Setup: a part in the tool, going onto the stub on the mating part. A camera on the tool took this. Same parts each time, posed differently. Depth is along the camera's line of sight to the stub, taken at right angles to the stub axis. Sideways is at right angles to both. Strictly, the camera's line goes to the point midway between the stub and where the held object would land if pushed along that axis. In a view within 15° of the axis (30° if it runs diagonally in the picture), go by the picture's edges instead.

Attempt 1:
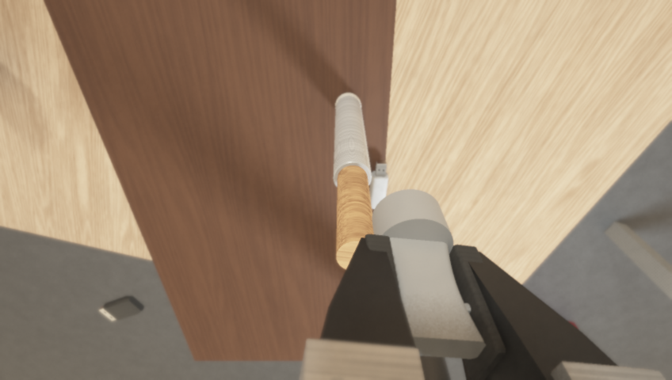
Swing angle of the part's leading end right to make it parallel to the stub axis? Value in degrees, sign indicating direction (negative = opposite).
0

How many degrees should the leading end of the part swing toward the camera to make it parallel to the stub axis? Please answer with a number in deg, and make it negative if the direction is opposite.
-2

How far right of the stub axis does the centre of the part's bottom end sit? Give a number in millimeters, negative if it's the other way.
+18.0
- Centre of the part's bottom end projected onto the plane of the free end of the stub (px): (403,205)

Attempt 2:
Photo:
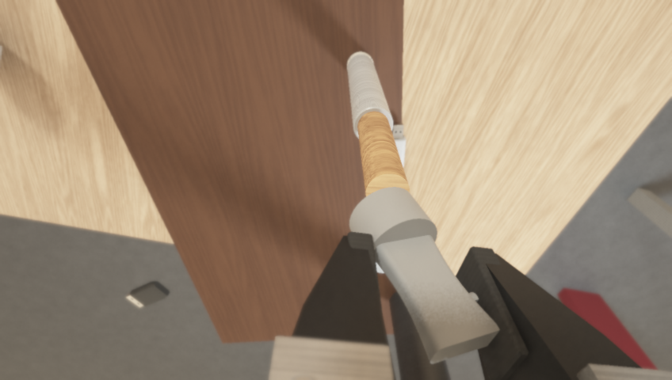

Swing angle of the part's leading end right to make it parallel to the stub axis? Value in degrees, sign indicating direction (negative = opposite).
+17

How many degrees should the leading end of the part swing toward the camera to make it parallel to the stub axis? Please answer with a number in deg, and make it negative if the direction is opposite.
-10

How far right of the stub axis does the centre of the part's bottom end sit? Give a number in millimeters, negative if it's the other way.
-3.3
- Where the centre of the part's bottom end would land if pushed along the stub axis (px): (376,186)

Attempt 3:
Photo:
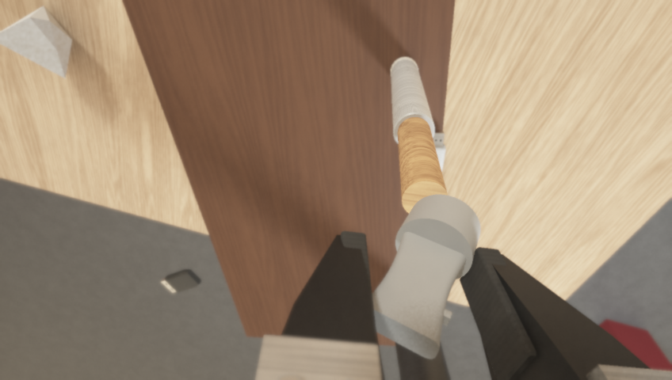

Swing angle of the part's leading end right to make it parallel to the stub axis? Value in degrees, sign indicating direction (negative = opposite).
-20

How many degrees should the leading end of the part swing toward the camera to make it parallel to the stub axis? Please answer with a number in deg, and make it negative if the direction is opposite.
+9

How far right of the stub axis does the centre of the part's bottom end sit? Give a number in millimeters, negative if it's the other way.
+4.3
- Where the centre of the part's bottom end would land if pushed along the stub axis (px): (439,203)

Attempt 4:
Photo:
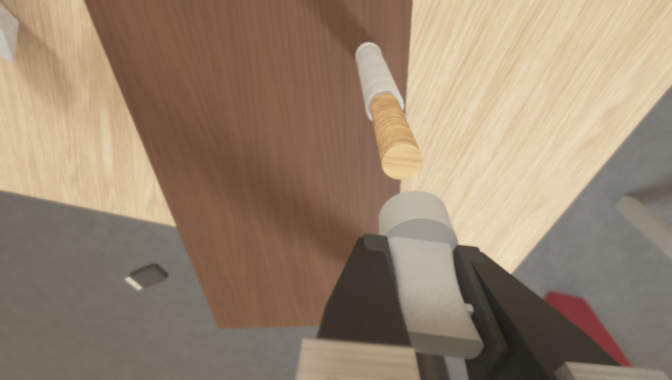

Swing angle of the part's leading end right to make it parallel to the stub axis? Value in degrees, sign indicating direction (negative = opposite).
-3

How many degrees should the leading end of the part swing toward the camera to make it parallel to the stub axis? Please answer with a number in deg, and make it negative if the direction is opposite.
+3

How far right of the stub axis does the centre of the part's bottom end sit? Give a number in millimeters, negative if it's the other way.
-2.1
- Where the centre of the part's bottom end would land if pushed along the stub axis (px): (398,171)
